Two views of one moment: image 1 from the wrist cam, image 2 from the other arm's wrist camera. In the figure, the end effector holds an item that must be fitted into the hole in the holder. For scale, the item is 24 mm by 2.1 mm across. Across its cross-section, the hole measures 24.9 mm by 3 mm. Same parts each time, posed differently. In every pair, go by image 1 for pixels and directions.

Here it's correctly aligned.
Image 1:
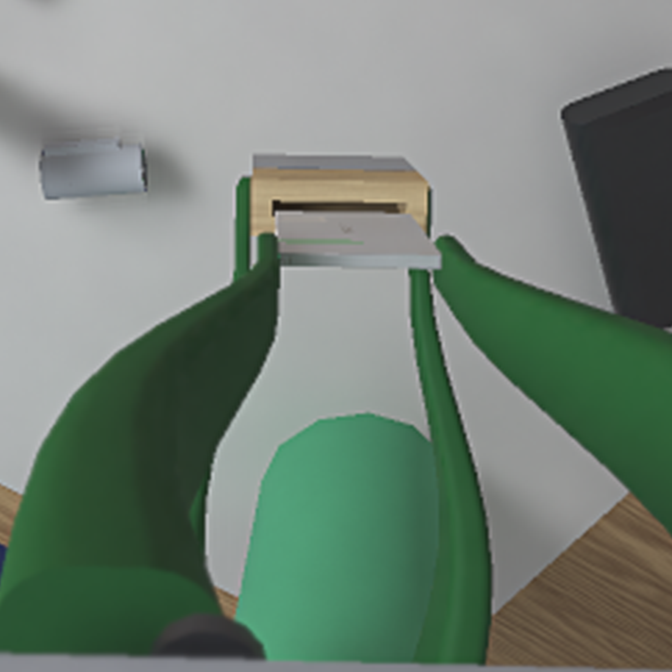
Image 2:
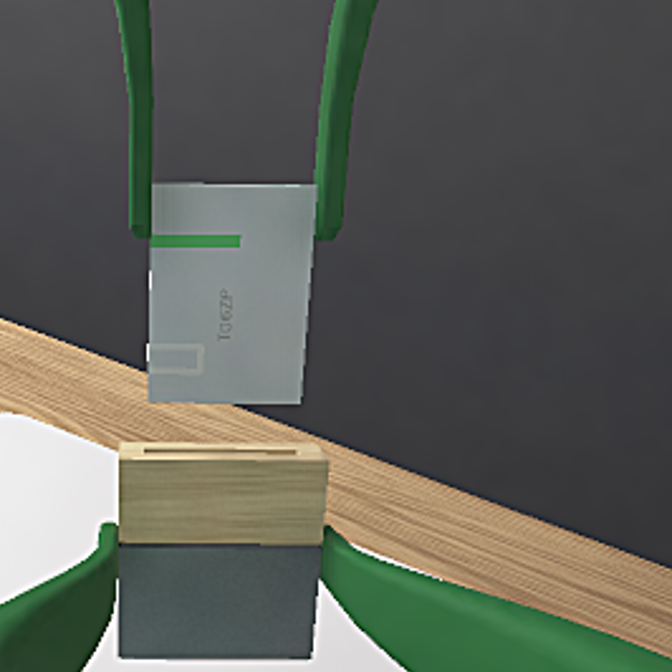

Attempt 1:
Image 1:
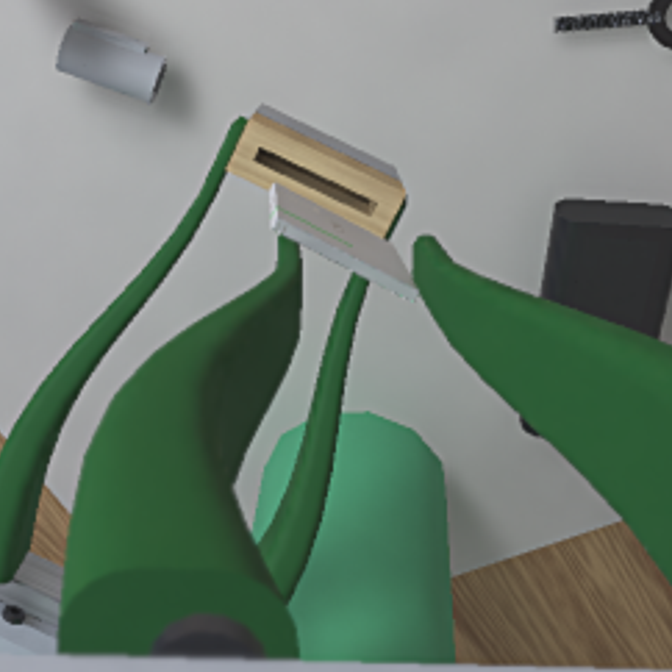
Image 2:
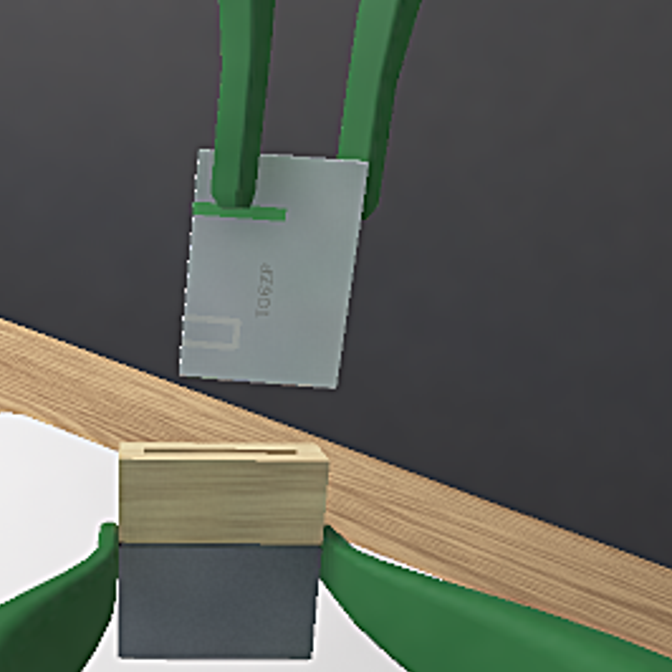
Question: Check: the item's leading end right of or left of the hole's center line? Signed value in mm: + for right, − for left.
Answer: 3
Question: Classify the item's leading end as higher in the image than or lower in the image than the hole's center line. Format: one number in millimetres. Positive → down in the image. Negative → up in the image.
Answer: 5
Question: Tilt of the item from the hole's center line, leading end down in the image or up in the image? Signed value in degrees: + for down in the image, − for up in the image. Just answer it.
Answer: 0
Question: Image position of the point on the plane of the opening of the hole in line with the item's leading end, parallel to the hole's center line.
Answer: [330, 205]
